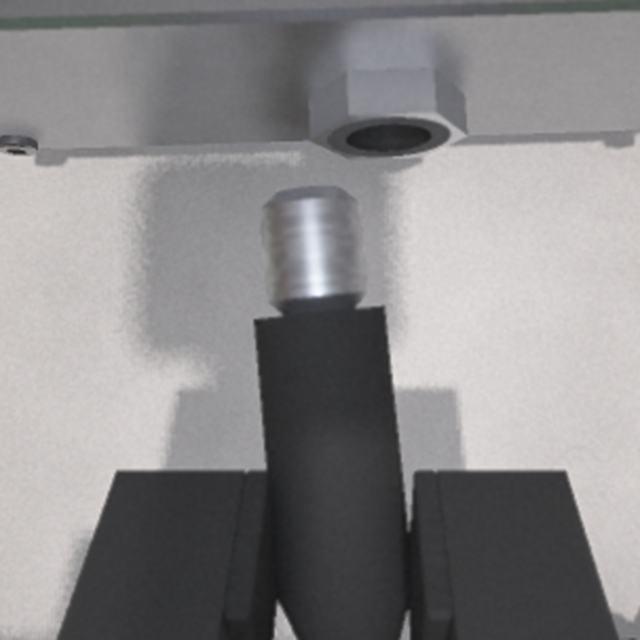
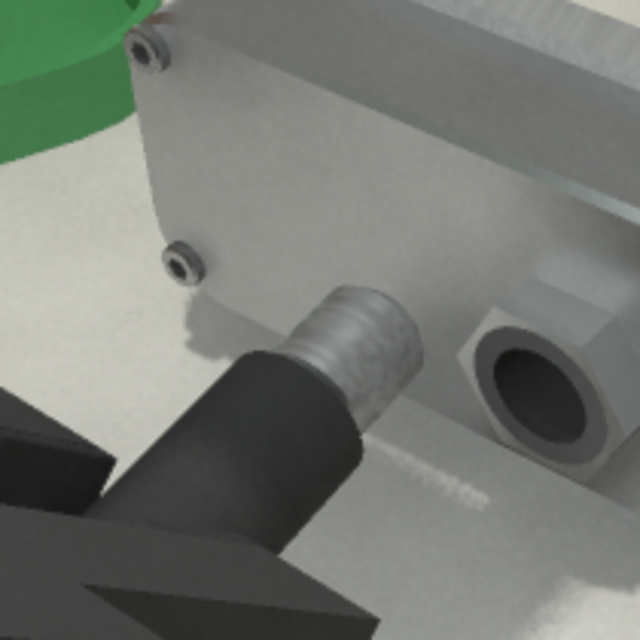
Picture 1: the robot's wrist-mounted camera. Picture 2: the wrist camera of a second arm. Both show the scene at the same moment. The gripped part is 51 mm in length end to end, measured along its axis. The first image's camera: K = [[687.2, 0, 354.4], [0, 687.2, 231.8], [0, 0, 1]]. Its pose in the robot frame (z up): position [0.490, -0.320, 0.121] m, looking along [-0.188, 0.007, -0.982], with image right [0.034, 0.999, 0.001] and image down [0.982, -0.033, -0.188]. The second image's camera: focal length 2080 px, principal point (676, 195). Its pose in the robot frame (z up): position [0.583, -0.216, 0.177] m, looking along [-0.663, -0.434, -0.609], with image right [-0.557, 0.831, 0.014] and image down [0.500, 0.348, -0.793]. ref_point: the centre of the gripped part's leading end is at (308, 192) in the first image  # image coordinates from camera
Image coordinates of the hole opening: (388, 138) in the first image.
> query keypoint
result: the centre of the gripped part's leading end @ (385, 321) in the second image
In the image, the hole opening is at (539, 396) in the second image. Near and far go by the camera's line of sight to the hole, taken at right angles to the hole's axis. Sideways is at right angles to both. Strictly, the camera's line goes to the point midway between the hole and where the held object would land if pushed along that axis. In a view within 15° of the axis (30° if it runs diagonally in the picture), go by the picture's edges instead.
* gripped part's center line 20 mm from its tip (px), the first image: (324, 364)
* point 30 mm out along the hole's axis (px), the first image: (398, 358)
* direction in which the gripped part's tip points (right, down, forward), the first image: [-0.10, -0.99, 0.11]
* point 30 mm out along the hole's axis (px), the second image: (347, 577)
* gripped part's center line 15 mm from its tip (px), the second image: (291, 420)
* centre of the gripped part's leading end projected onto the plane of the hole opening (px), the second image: (453, 264)
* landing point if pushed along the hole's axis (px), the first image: (306, 107)
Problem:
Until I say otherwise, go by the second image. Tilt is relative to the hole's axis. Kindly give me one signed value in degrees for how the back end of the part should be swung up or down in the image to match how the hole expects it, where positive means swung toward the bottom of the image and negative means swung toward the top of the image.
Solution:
-5.7°
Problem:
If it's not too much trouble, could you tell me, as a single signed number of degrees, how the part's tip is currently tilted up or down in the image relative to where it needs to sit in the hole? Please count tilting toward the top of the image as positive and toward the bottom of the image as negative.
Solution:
+5.7°
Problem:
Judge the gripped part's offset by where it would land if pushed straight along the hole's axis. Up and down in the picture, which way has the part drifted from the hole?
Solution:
Up
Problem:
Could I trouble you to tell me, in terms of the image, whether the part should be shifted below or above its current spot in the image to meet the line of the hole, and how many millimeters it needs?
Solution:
Below, 15.9 mm
